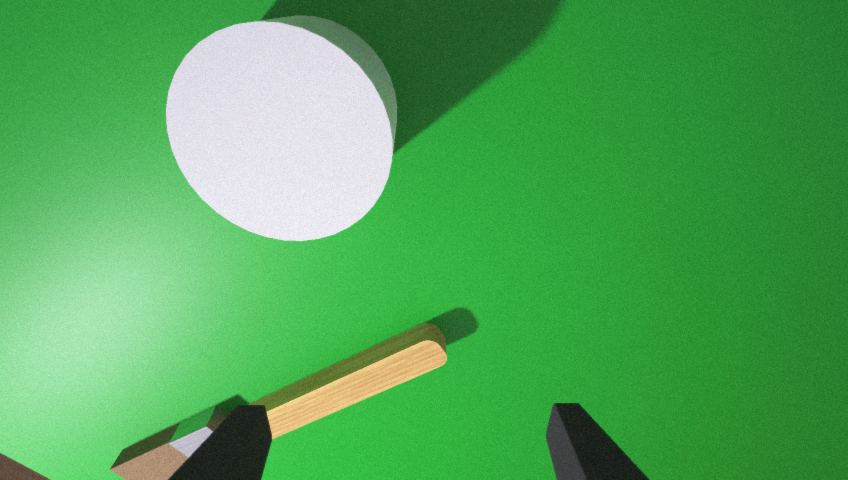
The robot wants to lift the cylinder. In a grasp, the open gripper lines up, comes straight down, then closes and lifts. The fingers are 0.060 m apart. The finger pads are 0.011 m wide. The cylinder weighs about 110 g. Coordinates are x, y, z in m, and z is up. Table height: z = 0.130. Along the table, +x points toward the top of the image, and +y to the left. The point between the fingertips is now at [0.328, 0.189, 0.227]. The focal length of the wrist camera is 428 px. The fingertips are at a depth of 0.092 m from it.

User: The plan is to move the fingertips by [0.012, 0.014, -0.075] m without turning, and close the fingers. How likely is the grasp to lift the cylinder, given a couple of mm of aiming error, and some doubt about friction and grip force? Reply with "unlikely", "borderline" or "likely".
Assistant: unlikely
